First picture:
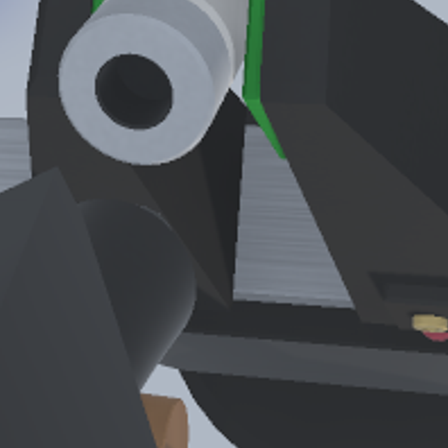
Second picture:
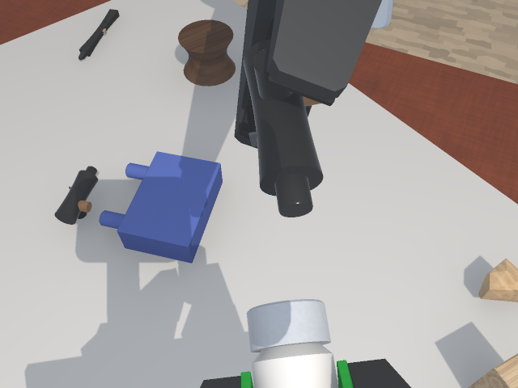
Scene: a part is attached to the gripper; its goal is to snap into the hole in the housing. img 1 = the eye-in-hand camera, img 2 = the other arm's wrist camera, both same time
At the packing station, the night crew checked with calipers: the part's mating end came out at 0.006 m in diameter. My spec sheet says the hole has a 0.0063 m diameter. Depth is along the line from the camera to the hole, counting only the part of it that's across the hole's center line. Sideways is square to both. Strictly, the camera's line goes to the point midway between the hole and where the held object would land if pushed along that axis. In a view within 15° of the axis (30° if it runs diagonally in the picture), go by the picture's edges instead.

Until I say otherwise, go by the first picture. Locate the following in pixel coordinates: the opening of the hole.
(133, 92)
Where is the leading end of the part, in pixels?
(138, 242)
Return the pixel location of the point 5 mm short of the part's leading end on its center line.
(118, 272)
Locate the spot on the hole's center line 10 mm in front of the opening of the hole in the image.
(98, 144)
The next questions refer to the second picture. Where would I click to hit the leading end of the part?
(296, 210)
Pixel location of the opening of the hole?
(285, 306)
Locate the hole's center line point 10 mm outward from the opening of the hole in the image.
(277, 250)
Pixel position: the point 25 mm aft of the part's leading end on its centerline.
(277, 95)
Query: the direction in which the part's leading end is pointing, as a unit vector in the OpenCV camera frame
[0.11, 0.89, -0.44]
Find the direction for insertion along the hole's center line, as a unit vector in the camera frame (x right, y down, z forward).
[0.11, 0.92, -0.38]
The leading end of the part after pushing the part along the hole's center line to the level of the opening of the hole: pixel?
(309, 298)
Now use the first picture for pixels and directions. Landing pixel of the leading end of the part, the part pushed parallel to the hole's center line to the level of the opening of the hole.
(187, 151)
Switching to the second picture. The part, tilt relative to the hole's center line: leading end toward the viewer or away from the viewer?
toward
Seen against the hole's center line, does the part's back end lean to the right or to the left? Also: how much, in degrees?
0°
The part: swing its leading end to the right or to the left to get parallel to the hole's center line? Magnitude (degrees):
0°
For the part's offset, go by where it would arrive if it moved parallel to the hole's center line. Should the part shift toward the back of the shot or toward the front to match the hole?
Toward the back
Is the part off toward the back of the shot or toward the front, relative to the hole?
Toward the front
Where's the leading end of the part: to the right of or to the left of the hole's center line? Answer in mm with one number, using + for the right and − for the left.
4.2
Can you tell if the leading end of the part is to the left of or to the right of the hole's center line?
right
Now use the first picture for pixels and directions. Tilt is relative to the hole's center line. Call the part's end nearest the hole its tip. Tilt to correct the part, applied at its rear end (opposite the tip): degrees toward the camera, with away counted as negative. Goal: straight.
-3°
